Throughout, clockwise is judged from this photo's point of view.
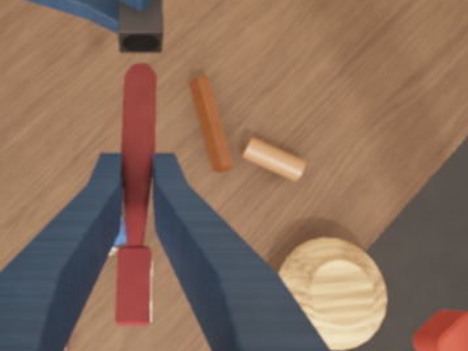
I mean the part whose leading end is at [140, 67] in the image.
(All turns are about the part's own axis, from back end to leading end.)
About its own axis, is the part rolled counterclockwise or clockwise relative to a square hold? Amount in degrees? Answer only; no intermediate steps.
Counterclockwise, 9°
